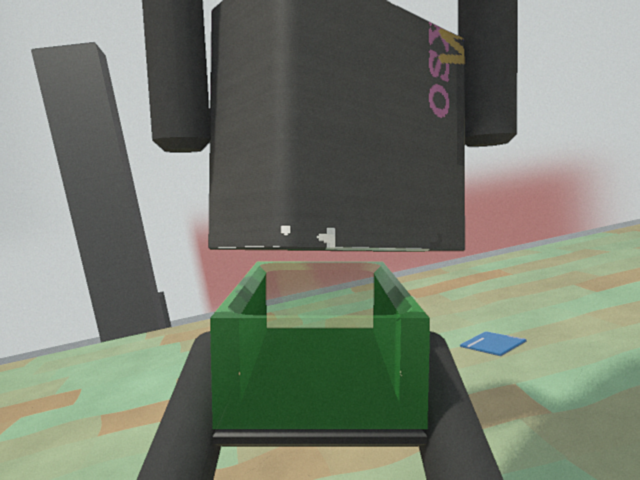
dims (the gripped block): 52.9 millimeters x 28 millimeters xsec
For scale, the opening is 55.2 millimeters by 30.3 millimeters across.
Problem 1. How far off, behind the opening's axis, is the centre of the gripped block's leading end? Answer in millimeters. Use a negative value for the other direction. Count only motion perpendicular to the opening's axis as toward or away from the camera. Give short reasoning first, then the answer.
Leading end at (344, 250), opening at (319, 281)
Gap along the axis ≈ 8.4 mm
Pushed straight in, it lands at (344, 289)
Its miss has a component of 7.1 px toward the viewer
Scale that way ≈ 0.9 px/mm
Offset = 7.1 / 0.9 = 7.9 mm
Answer: -7.9
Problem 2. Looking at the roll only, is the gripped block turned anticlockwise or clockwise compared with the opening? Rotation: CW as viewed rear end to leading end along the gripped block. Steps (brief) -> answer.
Across its leading end, its midline runs from (236, 249) to (422, 251)
Matched to the opening, that would run from (352, 249) to (339, 251)
So it's rolled about 51° clockwise
Answer: Clockwise
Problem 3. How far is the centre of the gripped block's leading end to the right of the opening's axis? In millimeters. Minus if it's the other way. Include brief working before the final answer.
Leading end at (344, 250), opening at (319, 281)
Gap along the axis ≈ 8.4 mm
Pushed straight in, it lands at (344, 289)
Its miss has a component of 24.2 px to the right
Scale that way ≈ 4.42 px/mm
Offset = 24.2 / 4.42 = 5.5 mm
Answer: 5.5
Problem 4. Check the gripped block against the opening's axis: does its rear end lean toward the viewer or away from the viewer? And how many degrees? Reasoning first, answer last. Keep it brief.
If it were straight, the gripped block would be seen about 82° from end-on
It's seen about 91° from end-on
Its rear end leans 91 - 82 = 9° away from the viewer, so its leading end points toward the viewer
Answer: Away, 9°
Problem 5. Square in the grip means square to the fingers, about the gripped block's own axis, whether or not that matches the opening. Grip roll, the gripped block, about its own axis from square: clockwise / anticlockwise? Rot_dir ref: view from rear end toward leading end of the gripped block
Anticlockwise
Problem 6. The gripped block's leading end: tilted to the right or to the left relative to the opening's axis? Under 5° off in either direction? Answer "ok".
ok
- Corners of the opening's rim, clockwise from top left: (267, 263), (372, 263), (405, 312), (234, 312)
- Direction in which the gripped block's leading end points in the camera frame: [-0.01, 1.00, -0.03]
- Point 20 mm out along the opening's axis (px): (319, 196)
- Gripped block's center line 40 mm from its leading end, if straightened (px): (345, 59)
